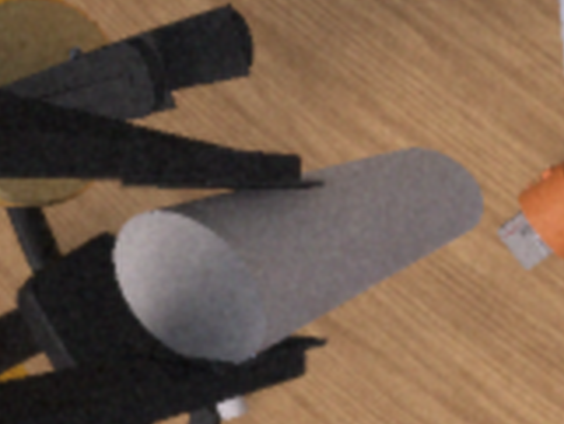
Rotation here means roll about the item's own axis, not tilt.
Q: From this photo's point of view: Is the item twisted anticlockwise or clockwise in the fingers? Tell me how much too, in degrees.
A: Clockwise, 21°

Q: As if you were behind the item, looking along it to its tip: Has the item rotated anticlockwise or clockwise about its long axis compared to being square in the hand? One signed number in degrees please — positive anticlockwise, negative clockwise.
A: -21

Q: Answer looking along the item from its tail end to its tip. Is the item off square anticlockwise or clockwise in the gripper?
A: Clockwise

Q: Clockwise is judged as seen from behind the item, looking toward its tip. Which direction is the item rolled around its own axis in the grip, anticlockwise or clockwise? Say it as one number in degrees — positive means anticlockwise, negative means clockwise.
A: -21
